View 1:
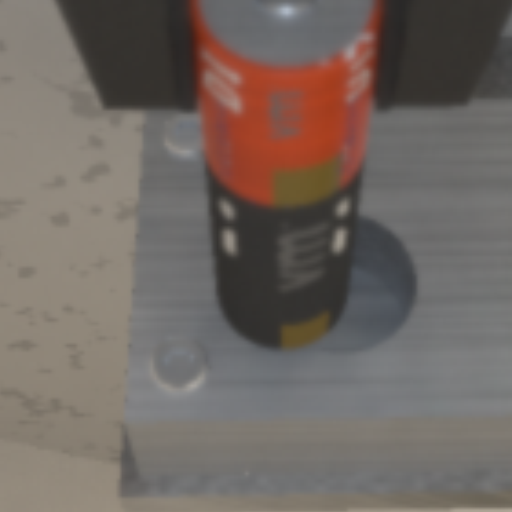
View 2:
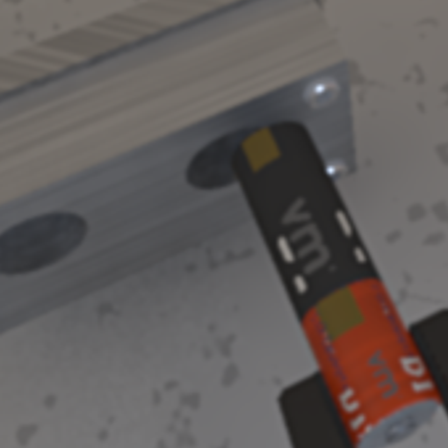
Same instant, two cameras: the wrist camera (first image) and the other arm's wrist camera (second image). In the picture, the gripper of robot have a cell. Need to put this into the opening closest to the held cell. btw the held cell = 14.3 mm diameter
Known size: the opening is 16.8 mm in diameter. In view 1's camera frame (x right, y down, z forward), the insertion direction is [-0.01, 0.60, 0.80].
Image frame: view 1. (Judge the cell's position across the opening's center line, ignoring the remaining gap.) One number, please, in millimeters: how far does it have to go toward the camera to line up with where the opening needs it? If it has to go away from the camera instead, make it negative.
-2.1 mm
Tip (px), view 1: (282, 287)
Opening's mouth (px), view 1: (341, 280)
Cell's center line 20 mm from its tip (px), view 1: (283, 196)
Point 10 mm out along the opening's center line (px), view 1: (345, 237)
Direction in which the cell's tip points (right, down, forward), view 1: [-0.01, 0.60, 0.80]
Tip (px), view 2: (269, 146)
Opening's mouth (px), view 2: (231, 158)
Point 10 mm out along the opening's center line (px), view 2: (252, 207)
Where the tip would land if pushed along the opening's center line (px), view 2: (265, 139)
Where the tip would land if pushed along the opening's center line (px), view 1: (282, 294)
